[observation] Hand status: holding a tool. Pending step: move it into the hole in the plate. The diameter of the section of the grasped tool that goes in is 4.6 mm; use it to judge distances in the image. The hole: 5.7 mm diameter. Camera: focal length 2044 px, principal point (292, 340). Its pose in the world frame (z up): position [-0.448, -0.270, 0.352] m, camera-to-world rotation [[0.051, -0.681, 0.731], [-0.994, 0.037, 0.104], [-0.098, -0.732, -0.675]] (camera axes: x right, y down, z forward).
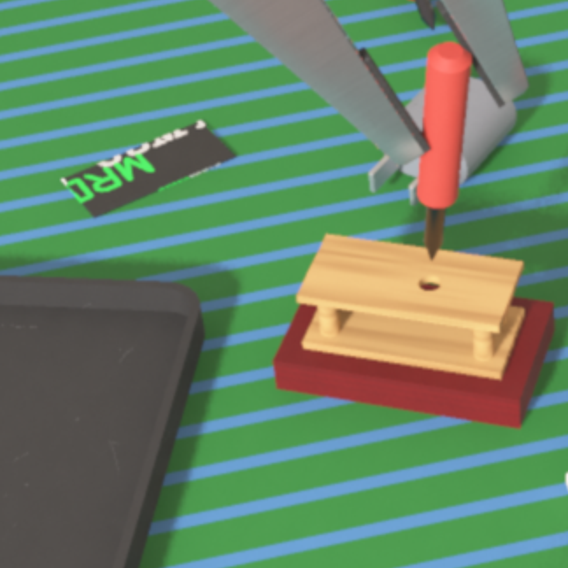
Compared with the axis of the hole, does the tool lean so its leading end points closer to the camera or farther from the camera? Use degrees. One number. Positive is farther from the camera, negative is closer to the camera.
+9

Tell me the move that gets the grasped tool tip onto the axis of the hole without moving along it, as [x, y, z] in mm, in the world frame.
[-1.5, 0.8, 0.0]

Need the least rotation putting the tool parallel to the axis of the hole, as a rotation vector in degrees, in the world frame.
[-6, 9, 0]

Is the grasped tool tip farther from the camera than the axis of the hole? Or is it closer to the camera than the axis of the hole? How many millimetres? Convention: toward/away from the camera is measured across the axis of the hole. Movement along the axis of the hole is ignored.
farther, 1 mm
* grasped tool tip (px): (431, 259)
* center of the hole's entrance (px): (429, 283)
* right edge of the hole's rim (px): (441, 282)
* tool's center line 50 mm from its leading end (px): (444, 112)
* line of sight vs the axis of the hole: 49 deg
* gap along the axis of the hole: 6 mm
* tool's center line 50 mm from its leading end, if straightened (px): (420, 89)
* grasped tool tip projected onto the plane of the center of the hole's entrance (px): (433, 279)
